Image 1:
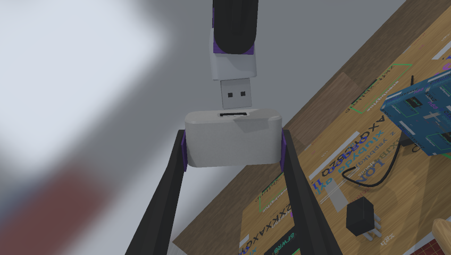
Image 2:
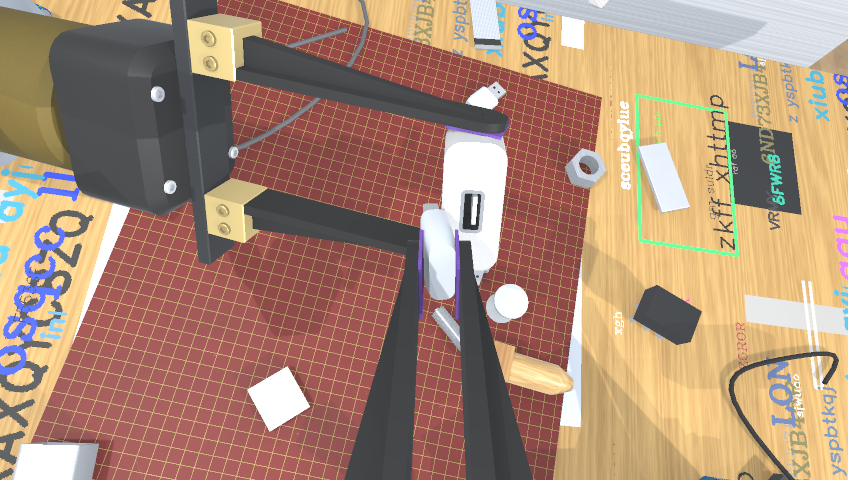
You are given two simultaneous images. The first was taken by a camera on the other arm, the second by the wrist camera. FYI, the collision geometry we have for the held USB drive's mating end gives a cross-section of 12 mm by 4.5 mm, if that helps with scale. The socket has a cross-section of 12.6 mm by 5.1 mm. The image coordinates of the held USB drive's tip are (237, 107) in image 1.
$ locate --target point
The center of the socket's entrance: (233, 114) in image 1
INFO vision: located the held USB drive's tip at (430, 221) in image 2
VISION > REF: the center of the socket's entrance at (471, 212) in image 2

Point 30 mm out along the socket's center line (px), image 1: (231, 48)
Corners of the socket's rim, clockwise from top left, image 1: (219, 113), (246, 112), (247, 115), (220, 116)
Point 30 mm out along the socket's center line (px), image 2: (473, 261)
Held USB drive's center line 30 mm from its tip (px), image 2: (441, 268)
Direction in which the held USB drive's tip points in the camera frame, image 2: [-0.11, -0.44, 0.89]
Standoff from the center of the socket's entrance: 6.4 mm
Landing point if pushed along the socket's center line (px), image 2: (431, 212)
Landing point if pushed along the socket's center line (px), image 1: (237, 122)

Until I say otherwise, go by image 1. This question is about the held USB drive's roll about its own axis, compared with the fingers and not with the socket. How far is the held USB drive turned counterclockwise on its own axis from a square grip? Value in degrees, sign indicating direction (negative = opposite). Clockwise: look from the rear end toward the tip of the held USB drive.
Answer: 0

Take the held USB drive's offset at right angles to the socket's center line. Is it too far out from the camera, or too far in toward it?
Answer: Too far in toward the camera, 12.6 mm.

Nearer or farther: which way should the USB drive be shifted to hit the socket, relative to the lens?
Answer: Farther

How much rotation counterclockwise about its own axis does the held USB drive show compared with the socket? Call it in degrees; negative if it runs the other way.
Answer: 2

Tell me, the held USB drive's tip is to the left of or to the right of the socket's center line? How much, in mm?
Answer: Right, 1.8 mm

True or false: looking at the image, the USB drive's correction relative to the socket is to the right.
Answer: False

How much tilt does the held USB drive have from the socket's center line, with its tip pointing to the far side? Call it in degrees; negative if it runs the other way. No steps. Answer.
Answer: -8

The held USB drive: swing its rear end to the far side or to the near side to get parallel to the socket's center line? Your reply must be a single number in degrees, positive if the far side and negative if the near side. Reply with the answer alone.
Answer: -8

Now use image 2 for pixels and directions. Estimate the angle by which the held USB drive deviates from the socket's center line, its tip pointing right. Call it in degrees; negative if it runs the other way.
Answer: -8

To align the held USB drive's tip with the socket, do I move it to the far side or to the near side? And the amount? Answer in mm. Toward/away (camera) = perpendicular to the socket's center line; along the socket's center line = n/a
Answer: Near side, 0.5 mm
